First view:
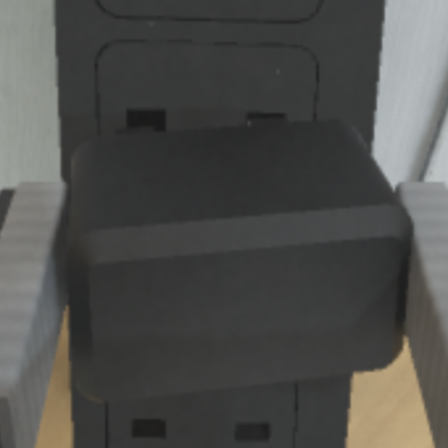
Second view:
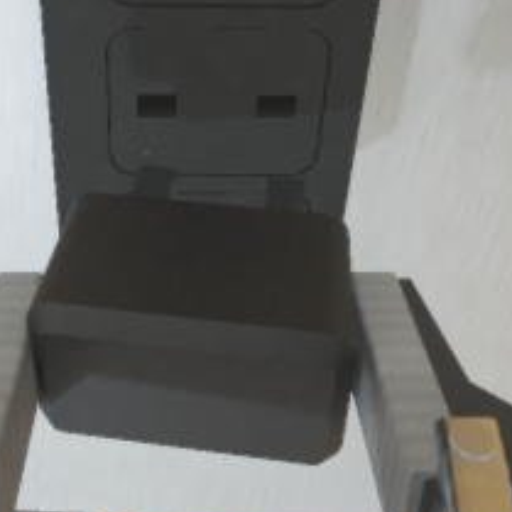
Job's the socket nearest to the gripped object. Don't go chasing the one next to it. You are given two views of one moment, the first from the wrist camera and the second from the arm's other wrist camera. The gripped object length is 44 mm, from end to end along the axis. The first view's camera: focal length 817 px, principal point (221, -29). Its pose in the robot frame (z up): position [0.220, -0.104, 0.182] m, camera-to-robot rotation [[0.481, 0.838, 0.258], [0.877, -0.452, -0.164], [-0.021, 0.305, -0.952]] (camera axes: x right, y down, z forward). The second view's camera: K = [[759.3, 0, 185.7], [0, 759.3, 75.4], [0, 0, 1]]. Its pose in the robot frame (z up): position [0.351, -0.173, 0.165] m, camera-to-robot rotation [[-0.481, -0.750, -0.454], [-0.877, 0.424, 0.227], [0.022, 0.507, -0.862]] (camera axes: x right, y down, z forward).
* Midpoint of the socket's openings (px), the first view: (205, 123)
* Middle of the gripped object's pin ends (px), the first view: (201, 132)
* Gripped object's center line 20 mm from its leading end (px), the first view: (218, 200)
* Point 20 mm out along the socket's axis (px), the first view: (201, 183)
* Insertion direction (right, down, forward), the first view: [0.02, -0.30, 0.95]
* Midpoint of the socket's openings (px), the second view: (216, 106)
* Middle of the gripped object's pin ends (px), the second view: (221, 179)
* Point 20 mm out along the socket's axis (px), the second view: (223, 173)
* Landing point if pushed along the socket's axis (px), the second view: (216, 132)
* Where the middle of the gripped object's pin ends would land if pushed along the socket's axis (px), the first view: (204, 93)

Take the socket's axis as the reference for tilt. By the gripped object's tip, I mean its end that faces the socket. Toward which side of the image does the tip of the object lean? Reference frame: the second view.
Right

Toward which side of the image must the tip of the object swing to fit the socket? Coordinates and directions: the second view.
Left

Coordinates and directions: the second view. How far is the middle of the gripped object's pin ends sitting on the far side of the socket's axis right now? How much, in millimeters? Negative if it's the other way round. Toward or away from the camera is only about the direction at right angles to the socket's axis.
+5.9

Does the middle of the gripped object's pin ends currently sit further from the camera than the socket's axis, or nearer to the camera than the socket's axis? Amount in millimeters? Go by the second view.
5.9 mm further

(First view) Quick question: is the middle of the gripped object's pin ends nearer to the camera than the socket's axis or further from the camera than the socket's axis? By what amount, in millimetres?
5.9 mm nearer

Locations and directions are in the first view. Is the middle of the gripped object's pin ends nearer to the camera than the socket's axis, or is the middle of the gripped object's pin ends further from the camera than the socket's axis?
Nearer
